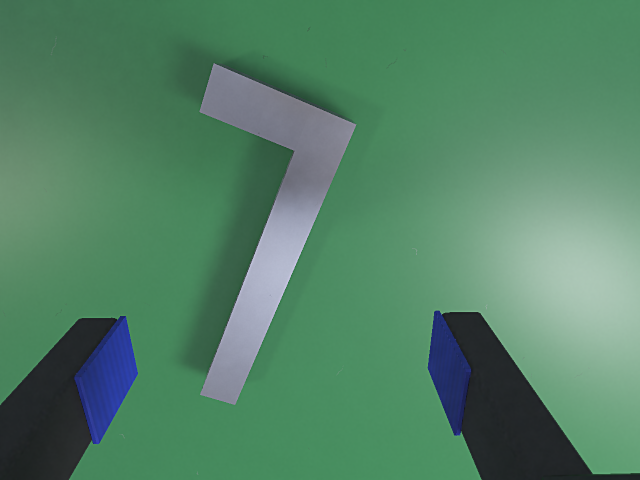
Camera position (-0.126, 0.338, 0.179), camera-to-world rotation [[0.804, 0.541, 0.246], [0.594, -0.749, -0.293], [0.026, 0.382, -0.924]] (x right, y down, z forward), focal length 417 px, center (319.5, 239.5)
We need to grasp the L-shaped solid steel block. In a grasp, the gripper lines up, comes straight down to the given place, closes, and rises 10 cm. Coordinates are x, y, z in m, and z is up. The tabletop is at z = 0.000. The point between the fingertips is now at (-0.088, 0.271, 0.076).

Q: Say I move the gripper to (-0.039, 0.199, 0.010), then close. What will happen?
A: A finger catches its edge, and pushes it aside.

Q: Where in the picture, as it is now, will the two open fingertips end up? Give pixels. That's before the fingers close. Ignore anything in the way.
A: (202, 407) and (372, 403)
